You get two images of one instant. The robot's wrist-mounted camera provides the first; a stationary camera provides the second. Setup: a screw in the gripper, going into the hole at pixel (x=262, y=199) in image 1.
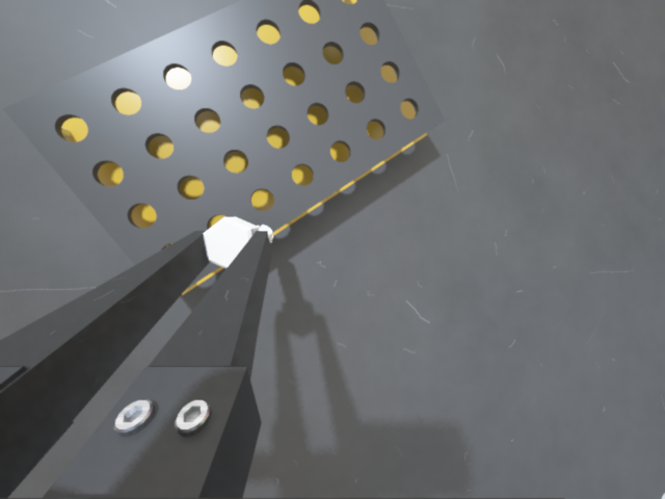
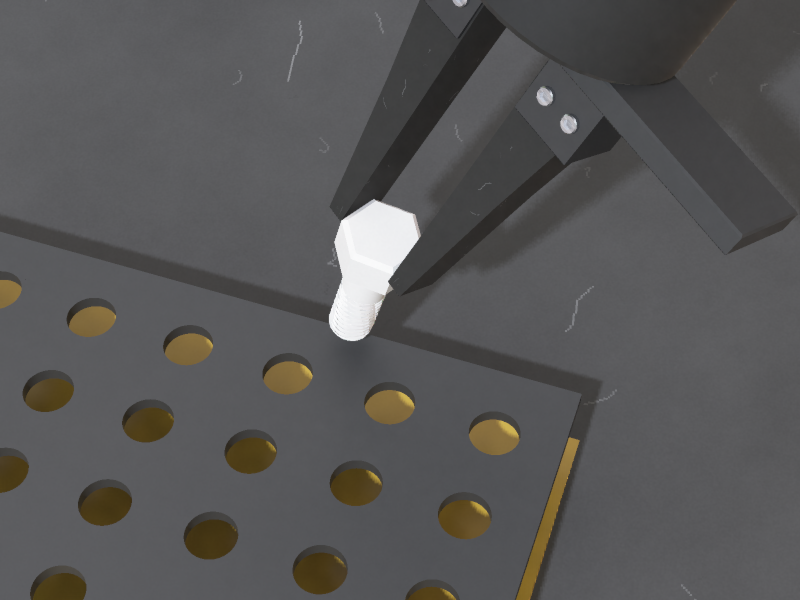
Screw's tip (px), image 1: x=263, y=235
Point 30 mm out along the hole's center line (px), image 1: x=258, y=190
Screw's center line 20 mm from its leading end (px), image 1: x=250, y=238
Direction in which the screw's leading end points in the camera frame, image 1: [0.00, -0.13, 0.99]
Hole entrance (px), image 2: x=287, y=373
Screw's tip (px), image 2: x=350, y=322
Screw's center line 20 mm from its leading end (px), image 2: x=364, y=284
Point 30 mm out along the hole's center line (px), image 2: x=281, y=303
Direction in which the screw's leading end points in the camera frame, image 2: [-0.21, 0.49, 0.85]
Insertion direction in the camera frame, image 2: [-0.01, 0.61, 0.79]
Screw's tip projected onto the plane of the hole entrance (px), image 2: x=350, y=334
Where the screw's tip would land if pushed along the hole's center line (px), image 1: x=263, y=235

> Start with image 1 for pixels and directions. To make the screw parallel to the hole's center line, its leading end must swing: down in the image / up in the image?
Down

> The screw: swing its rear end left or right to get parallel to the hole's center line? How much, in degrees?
Right, 13°

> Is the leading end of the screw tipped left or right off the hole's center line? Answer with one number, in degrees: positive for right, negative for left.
13

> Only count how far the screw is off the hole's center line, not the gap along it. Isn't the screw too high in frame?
No

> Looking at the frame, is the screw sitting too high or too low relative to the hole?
Too low

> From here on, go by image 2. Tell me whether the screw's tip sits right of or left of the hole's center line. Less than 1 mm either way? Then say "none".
Right
